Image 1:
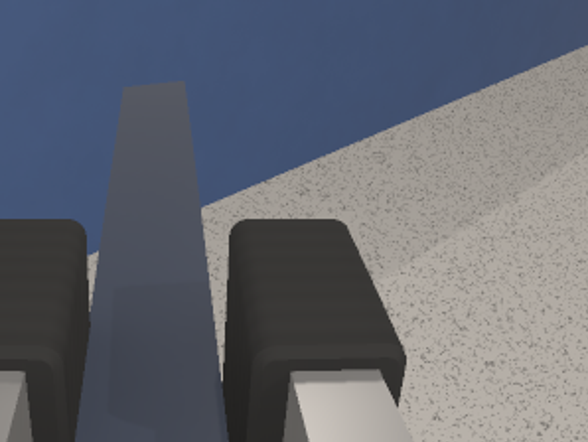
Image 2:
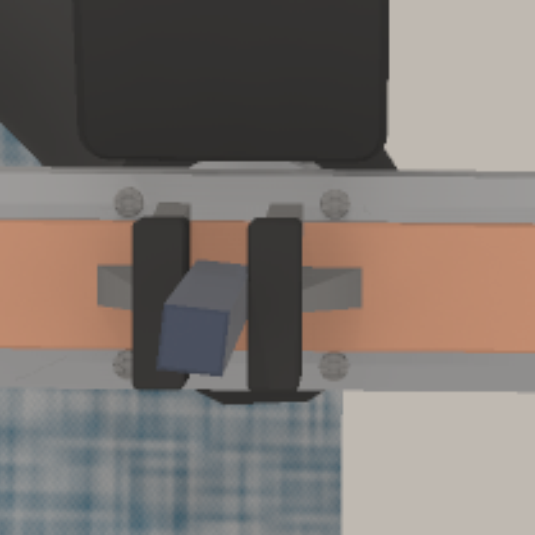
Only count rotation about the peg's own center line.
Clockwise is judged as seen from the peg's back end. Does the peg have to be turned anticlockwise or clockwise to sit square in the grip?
clockwise
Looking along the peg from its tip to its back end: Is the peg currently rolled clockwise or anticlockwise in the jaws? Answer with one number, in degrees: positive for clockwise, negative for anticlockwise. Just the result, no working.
+6
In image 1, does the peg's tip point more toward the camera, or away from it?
away
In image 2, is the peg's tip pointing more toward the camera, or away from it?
toward
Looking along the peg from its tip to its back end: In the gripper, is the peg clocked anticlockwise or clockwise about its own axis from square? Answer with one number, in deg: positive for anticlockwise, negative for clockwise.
-6
